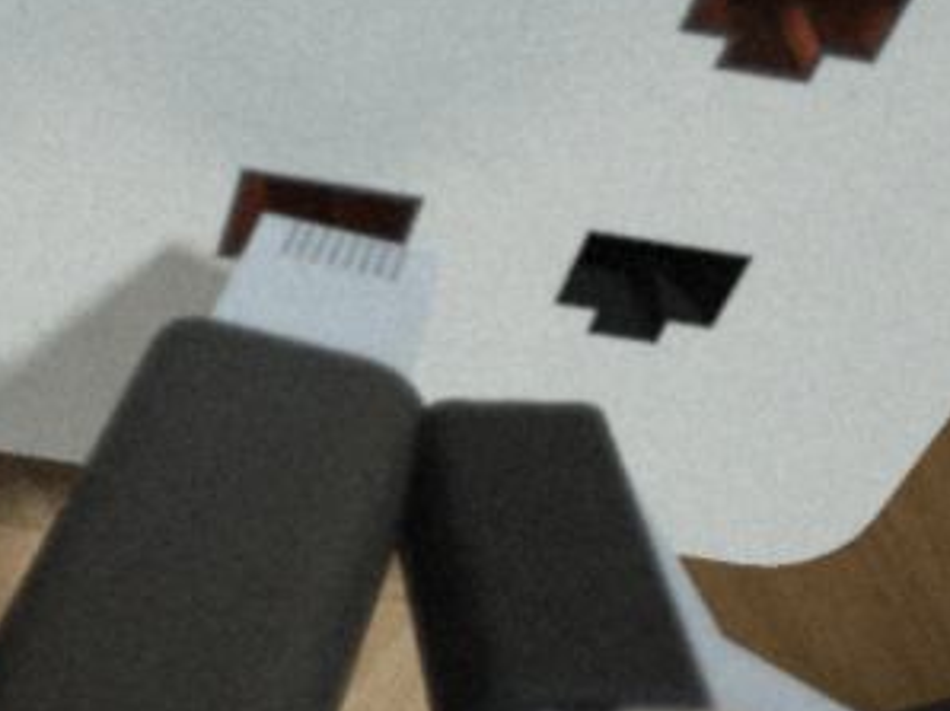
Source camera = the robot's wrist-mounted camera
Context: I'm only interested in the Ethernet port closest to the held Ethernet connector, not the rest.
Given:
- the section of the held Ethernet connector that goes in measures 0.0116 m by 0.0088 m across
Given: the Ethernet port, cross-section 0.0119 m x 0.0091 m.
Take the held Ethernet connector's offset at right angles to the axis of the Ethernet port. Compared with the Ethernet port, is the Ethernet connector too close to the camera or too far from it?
Too close

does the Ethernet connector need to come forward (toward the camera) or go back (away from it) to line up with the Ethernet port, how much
back, 4.0 mm

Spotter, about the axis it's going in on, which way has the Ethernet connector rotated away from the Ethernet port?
Counterclockwise

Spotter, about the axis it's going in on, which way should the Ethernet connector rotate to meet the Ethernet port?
Clockwise

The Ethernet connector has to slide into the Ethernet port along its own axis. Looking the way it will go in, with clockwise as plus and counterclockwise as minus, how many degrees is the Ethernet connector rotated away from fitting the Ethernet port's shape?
-9°

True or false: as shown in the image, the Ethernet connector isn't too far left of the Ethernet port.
True

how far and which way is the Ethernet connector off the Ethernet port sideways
1.5 mm right

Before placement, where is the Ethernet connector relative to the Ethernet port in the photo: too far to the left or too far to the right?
It's too far to the right.

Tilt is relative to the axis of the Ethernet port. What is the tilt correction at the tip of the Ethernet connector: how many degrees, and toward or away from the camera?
5° toward the camera

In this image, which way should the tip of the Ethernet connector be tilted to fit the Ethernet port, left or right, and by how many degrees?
Left, 18 degrees
